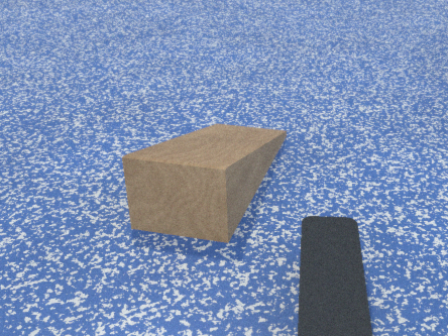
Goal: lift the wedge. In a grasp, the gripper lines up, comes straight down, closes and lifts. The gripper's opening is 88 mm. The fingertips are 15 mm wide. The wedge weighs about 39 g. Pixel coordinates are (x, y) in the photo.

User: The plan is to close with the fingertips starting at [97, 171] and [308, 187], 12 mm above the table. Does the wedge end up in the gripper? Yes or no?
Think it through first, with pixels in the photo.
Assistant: Way in: clear.
The fingers overlap it by 15 mm from their tips.
Width at the pads: 39 mm
Once gripped, the pads press on it about 5° from head-on.
Weight: about 39 g
Center of mass: [210, 167], 13 mm horizontally from the middle of where it's gripped
The pads can hold that.
Answer: Yes
